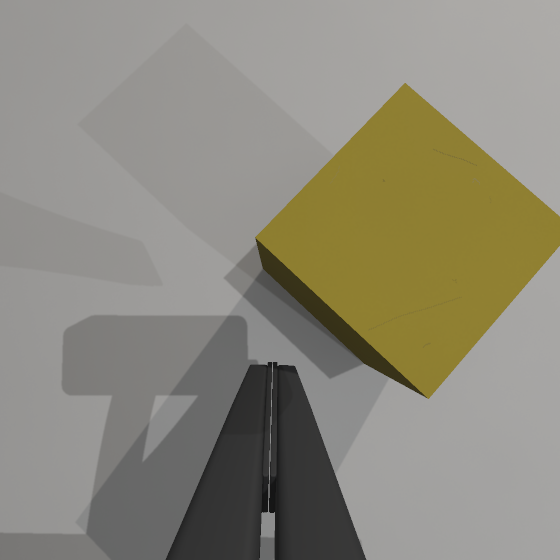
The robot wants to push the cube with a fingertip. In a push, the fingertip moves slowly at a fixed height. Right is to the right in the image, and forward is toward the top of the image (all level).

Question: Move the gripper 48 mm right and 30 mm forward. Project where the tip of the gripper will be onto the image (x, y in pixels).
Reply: [433, 275]

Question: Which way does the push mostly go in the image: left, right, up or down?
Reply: right

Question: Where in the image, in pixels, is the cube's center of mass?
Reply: [380, 253]

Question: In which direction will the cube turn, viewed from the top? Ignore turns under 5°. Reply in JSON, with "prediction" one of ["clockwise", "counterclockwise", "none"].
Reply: {"prediction": "counterclockwise"}

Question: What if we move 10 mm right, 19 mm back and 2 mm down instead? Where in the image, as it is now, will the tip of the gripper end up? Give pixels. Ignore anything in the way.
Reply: [307, 444]
